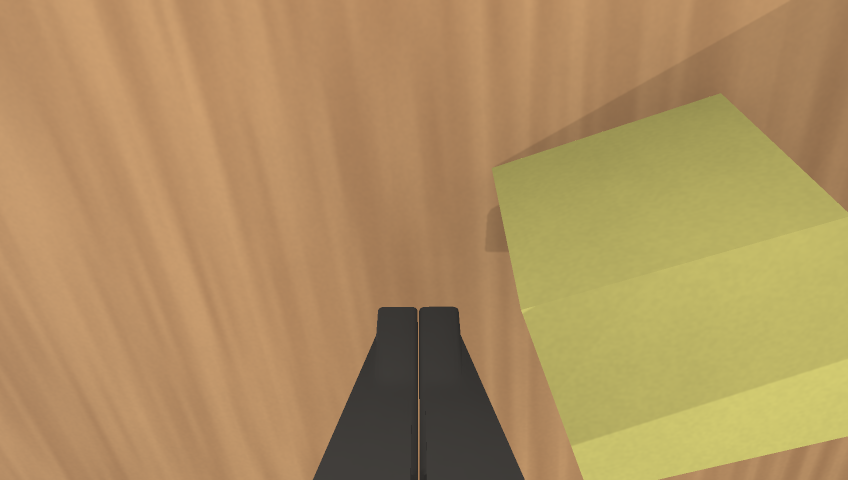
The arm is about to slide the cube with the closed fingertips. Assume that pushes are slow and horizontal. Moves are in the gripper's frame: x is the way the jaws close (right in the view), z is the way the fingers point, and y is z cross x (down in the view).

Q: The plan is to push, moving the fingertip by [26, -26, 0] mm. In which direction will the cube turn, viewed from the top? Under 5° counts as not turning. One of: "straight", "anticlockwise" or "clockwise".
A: clockwise
